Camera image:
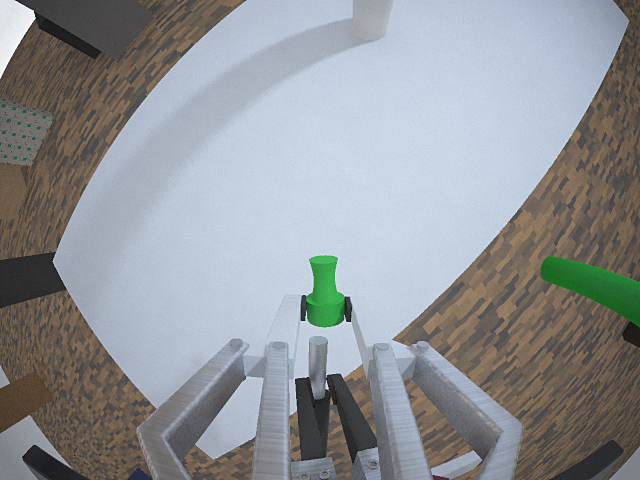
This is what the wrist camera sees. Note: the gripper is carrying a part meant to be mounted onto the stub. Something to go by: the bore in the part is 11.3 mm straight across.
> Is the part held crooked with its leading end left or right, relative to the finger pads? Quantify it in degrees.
Right, 5 deg
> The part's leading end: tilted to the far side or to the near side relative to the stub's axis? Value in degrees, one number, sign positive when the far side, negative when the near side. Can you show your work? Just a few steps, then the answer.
If it were straight, the part would be seen about 66° from end-on
It's seen about 61° from end-on
Its rear end leans 66 - 61 = 5° to the near side, so its leading end points to the far side
=> 5
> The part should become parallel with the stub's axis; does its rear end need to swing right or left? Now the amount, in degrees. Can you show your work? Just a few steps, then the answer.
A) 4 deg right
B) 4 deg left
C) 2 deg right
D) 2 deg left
Leading end at [325, 318]
30 mm back along its center line: [323, 266]
If it were straight, that would be at [328, 265]
The difference has a component of 4.3 px left
At about 1.94 px/mm, that's 4.3 / 1.94 = 2.2 mm
Its rear end leans asin(2.2 / 30) = 4° that way, so its leading end points right
=> A
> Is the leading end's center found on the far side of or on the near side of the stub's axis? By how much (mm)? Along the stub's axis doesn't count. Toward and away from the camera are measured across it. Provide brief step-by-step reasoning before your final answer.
Leading end at [325, 318], stub at [318, 340]
Gap along the axis ≈ 12.2 mm
Pushed straight on, it lands at [325, 337]
Its miss has a component of 3.0 px to the far side
Scale that way ≈ 0.84 px/mm
Offset = 3.0 / 0.84 = 3.6 mm
=> Far side, 3.6 mm
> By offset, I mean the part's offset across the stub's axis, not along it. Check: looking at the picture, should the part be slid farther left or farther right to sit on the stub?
Farther left
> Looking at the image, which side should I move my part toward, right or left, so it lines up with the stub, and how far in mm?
Left, 3.7 mm
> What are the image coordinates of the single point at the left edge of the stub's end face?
[309, 339]
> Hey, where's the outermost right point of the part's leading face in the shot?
[344, 317]
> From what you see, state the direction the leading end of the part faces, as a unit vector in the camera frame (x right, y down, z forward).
[0.05, 0.97, 0.22]
